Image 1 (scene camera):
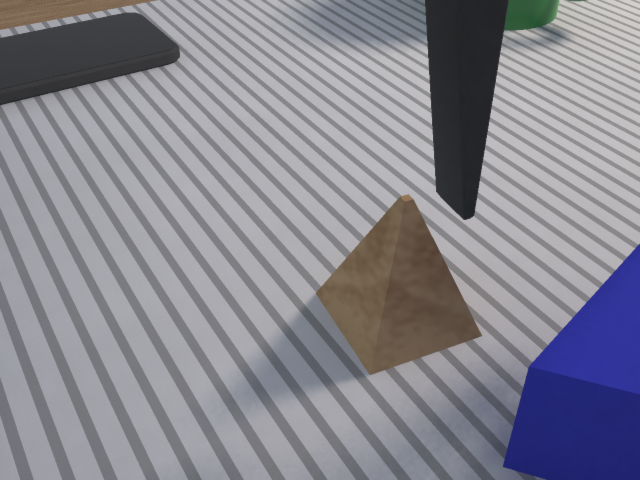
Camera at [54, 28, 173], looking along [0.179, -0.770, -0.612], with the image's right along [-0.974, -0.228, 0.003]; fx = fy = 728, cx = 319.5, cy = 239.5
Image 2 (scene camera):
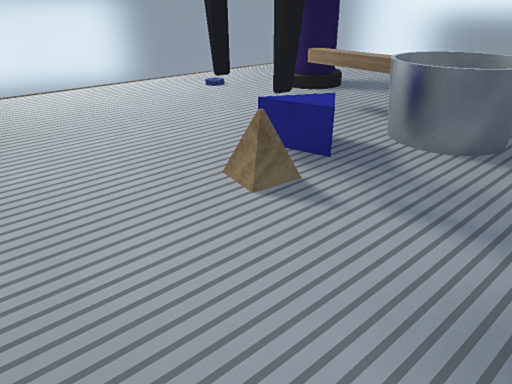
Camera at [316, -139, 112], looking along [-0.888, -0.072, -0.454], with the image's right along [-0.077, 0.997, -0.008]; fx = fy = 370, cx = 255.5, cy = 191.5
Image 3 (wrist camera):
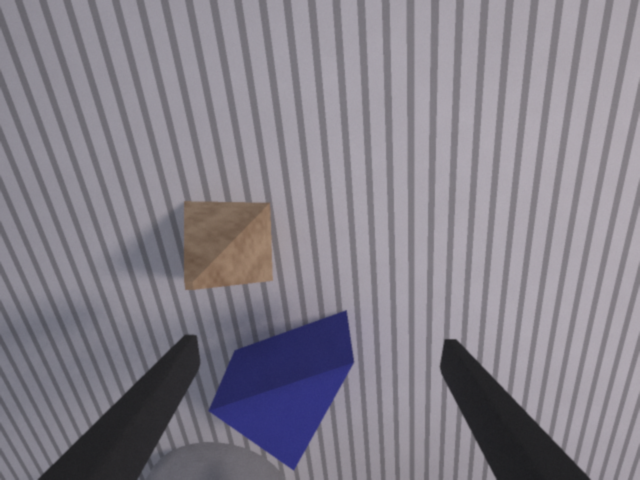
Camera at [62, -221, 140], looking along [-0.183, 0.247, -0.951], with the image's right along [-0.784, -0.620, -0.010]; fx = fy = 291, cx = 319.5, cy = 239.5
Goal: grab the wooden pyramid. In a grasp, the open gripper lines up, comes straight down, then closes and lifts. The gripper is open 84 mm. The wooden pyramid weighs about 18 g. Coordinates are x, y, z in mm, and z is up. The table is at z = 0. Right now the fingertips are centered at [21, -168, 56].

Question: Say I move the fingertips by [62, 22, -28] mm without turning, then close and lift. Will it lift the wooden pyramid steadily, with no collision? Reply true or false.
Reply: true

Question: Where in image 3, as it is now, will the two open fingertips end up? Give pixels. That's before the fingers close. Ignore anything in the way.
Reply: [71, 260] and [271, 263]

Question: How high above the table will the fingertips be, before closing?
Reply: 28 mm
